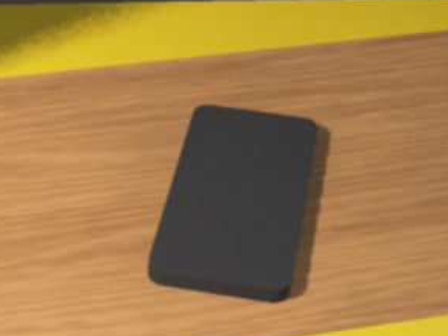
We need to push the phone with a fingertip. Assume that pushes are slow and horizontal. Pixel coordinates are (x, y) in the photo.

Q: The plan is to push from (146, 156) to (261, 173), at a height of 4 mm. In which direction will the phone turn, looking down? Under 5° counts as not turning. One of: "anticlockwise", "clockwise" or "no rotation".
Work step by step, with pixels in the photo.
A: In the photo, it goes mostly right.
The center of mass is at (237, 195).
The push's line passes above the center of mass.
Pushing right, above the center of mass, turns it clockwise.
Answer: clockwise
